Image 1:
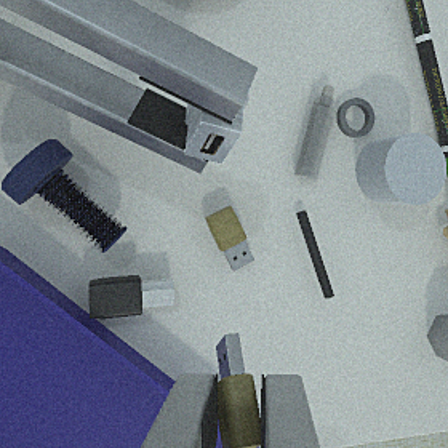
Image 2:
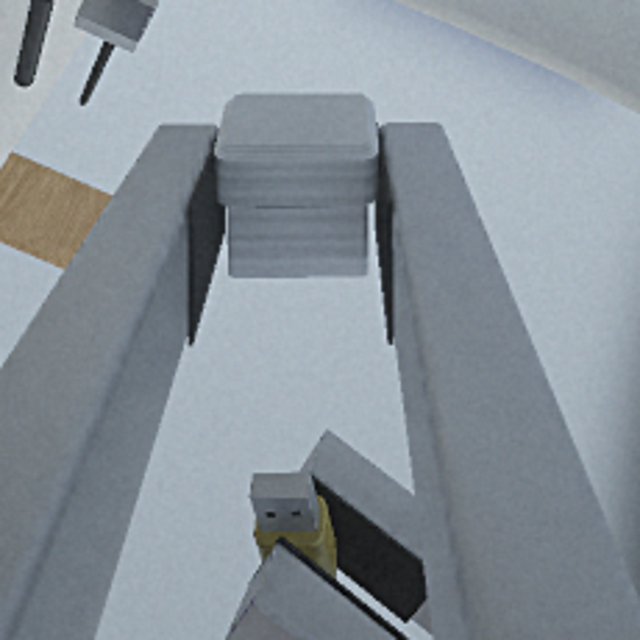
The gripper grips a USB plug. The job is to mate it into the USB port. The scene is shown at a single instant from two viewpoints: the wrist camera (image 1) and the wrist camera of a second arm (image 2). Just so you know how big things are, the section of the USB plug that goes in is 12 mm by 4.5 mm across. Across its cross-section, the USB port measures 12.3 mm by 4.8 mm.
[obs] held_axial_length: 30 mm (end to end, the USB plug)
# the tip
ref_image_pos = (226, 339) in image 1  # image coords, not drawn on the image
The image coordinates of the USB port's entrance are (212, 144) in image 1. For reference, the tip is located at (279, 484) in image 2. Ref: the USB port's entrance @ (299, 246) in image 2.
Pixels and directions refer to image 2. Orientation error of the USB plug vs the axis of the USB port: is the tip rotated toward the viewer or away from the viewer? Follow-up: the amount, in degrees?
Toward, 10 degrees

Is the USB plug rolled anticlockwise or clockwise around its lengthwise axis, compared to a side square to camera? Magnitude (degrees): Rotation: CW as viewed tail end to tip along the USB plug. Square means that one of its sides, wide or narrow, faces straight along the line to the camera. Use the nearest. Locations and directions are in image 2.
Anticlockwise, 24 degrees

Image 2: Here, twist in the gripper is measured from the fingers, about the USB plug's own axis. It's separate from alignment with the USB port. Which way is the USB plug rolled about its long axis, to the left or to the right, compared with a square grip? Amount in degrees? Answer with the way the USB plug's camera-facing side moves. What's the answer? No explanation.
Right, 17 degrees

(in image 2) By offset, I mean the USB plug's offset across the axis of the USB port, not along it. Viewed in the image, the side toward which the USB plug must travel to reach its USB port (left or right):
Right

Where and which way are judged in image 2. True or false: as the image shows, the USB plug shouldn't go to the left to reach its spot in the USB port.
True

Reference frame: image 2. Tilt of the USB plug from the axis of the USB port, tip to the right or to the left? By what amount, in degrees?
Left, 9 degrees

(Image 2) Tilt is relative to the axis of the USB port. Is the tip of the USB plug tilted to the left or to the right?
The tip is tilted to the left.

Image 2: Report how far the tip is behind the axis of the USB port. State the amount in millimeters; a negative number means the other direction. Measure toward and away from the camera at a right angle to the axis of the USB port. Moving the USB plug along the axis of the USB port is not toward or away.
+12.7

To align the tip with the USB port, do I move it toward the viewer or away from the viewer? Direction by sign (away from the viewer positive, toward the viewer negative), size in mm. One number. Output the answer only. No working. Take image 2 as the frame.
-12.7
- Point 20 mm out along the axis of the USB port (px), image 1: (206, 194)
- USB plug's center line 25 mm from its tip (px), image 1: (240, 428)
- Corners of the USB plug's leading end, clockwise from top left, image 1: (224, 334), (239, 332), (229, 344), (215, 346)
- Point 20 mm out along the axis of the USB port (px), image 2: (301, 346)
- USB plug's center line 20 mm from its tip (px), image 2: (296, 541)
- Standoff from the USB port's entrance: 64.9 mm
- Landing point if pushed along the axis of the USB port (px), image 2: (273, 198)
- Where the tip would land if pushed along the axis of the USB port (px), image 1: (239, 160)

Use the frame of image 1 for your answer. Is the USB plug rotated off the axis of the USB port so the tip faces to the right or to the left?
Left

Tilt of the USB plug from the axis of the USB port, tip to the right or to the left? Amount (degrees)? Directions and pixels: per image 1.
Left, 12 degrees
